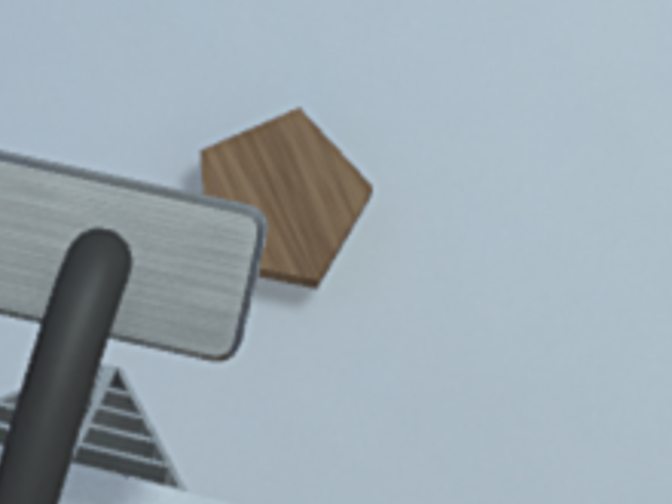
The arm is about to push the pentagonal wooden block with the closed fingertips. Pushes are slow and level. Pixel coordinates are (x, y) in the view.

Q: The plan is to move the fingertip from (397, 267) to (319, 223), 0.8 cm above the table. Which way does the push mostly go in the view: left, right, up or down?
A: left

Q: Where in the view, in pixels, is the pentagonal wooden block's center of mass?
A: (280, 201)

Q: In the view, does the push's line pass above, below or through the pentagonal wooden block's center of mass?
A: Through it

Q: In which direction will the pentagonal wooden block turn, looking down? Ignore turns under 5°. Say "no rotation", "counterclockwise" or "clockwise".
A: no rotation
